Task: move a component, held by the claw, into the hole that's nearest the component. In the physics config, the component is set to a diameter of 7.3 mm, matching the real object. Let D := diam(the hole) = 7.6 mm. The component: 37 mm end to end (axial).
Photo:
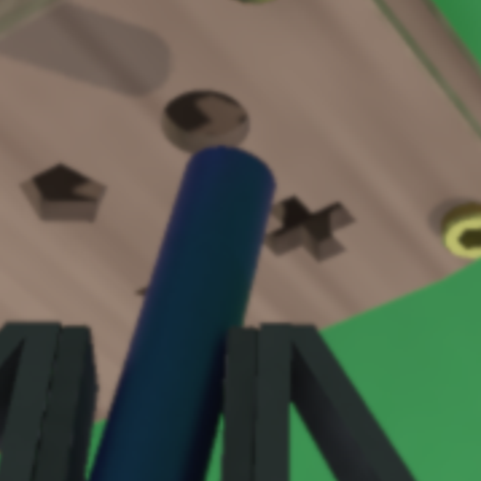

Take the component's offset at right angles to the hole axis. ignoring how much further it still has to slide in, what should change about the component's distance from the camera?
make it farther

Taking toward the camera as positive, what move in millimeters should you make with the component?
-3 mm

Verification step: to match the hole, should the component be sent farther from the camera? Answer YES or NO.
YES

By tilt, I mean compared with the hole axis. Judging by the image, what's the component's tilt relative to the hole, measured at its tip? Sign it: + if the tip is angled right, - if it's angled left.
9°

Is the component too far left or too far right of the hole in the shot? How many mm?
Right, 2 mm

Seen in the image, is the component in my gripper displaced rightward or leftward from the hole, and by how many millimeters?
Rightward, 2 mm

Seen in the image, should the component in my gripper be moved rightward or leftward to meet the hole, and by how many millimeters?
Leftward, 2 mm
